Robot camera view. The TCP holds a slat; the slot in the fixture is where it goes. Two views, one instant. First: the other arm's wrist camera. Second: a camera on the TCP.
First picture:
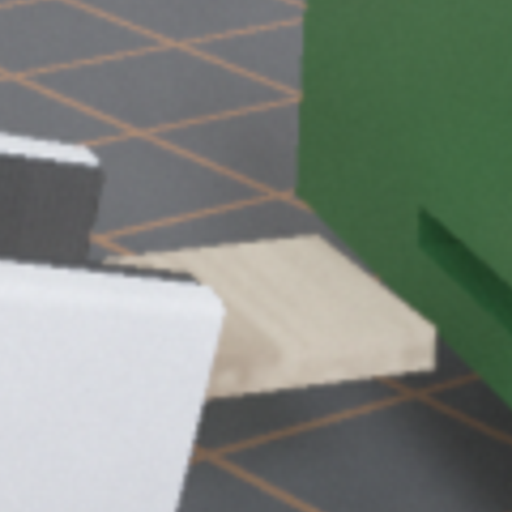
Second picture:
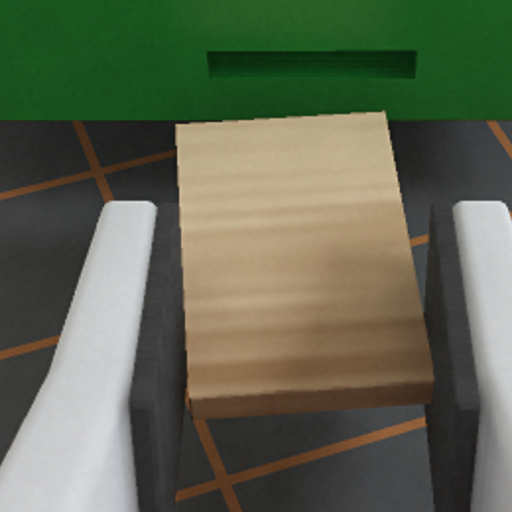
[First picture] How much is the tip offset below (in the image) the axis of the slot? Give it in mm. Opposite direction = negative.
2
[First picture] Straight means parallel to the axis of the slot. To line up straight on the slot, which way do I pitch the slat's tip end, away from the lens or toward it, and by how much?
Toward the lens, 5°
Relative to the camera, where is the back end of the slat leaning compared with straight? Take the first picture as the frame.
Toward the camera
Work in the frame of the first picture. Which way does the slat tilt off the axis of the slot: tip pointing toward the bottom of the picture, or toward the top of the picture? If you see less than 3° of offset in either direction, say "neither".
neither
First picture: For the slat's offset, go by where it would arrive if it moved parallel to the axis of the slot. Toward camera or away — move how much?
5 mm toward the camera.
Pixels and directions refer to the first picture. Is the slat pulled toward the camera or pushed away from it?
pushed
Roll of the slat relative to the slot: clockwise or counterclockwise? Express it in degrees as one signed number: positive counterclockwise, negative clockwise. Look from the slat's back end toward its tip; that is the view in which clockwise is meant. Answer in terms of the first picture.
0
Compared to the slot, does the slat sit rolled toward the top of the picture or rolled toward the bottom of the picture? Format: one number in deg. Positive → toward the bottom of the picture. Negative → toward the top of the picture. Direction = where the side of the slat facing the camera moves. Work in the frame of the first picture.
0
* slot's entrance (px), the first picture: x=468, y=271
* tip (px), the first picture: x=374, y=299
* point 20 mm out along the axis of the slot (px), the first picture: x=262, y=288
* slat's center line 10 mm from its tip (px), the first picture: x=276, y=311
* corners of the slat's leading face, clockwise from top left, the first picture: x=318, y=235, x=436, y=327, x=434, y=368, x=316, y=273
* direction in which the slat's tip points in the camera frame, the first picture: [0.90, -0.14, 0.40]
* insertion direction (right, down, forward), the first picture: [0.94, -0.11, 0.33]
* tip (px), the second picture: x=280, y=129
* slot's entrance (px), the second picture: x=311, y=64
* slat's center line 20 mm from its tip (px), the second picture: x=294, y=250
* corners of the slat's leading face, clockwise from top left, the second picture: x=175, y=123, x=384, y=110, x=383, y=135, x=177, y=147
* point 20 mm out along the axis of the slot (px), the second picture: x=312, y=179
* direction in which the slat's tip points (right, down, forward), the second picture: [-0.08, -0.76, 0.65]
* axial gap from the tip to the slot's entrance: 8 mm
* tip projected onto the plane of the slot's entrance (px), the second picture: x=281, y=87
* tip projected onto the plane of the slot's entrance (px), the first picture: x=450, y=293
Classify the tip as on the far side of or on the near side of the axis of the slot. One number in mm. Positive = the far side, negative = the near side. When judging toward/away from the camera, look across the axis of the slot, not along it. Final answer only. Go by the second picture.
4
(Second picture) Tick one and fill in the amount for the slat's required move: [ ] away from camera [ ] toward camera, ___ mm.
Toward camera, 4 mm
